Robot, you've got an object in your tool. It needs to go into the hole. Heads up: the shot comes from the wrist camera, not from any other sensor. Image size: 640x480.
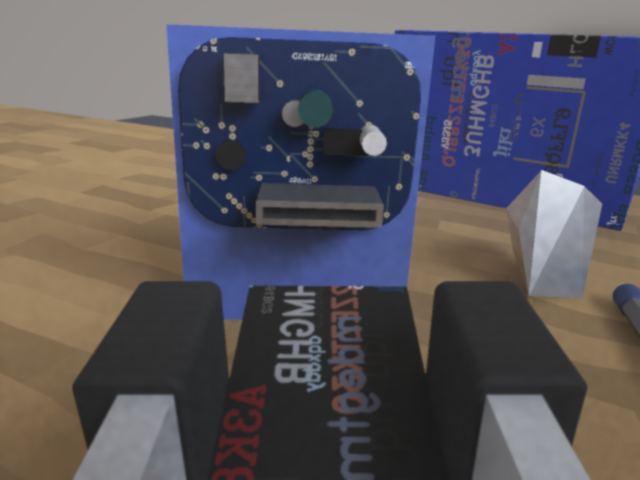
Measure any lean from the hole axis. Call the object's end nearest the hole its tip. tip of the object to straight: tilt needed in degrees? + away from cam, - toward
+10°

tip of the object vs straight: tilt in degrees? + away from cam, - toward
-10°

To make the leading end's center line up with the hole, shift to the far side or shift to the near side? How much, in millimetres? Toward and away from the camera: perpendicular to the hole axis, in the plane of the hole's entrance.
Near side, 0.8 mm

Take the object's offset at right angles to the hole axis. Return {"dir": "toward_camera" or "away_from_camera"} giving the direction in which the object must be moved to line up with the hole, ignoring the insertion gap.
{"dir": "toward_camera"}

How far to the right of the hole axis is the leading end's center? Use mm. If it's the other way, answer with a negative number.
+0.3

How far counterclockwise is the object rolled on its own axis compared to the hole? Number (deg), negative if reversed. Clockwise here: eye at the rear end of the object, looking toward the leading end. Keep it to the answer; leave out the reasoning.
+2

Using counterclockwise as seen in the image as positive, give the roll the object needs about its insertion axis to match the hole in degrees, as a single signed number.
-2

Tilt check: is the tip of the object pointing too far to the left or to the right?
right

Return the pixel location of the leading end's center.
[328, 290]

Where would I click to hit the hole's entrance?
[319, 214]

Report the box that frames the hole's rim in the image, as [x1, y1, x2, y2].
[262, 206, 376, 221]

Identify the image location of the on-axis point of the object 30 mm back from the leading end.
[327, 468]

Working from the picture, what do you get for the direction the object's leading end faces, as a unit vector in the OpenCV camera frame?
[0.01, -0.53, 0.85]

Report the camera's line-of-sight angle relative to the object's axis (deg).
38°

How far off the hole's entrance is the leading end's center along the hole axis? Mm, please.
34.2 mm

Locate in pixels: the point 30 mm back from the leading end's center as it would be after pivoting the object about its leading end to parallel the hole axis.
[341, 430]

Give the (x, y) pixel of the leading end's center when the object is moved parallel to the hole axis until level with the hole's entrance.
[321, 217]
